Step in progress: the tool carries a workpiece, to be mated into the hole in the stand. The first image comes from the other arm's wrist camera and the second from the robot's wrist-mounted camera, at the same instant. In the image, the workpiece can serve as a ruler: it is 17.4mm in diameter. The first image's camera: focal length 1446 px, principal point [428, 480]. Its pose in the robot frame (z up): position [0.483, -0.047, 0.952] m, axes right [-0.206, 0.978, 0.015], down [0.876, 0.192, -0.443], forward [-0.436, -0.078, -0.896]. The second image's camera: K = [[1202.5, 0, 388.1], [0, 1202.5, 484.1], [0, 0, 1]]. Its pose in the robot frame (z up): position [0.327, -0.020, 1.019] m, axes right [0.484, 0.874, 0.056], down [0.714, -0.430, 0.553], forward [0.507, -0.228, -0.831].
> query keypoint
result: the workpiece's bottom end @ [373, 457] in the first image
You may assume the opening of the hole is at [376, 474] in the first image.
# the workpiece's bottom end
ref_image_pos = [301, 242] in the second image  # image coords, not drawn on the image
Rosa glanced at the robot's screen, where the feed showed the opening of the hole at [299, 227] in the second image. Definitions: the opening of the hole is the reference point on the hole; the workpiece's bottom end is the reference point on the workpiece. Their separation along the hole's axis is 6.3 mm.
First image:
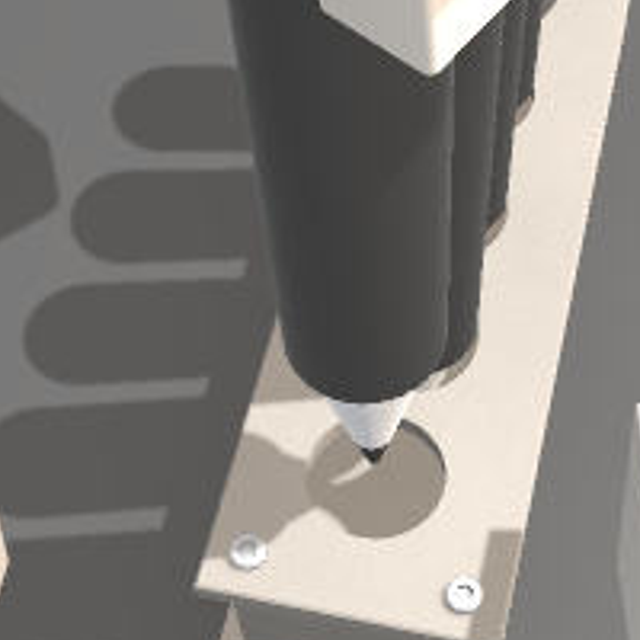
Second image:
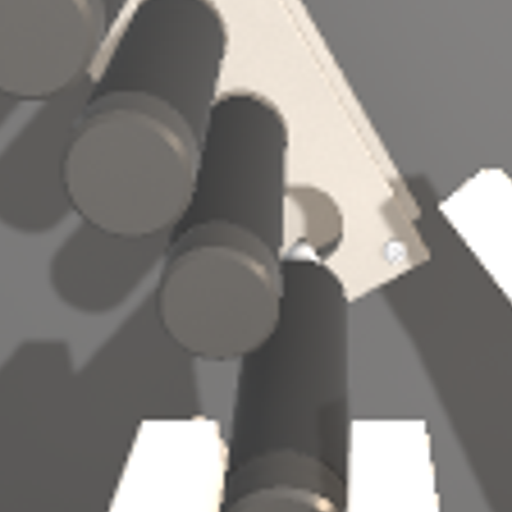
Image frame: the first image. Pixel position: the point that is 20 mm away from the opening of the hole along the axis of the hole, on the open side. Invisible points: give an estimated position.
[372, 396]
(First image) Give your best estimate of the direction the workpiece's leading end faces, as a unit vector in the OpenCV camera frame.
[0.00, 0.45, 0.89]
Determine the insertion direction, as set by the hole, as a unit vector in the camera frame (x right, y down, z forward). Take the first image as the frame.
[-0.02, 0.44, 0.90]
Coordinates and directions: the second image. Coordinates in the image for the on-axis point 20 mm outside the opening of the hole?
[299, 266]
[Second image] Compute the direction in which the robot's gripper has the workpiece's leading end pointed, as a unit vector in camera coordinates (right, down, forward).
[-0.04, -0.55, 0.83]
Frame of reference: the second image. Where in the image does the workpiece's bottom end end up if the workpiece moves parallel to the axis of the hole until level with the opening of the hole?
[301, 230]
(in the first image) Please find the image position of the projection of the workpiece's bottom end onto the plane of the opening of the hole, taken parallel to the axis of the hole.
[374, 479]
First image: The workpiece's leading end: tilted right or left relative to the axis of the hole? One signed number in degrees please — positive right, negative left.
1
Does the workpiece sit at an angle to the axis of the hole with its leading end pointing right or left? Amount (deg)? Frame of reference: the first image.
1° right
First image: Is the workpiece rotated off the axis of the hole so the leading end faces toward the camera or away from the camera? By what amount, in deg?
1° toward
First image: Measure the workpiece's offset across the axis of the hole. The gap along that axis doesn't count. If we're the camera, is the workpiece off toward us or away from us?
toward us
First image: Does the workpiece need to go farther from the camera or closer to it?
Farther from the camera, by 1 mm.
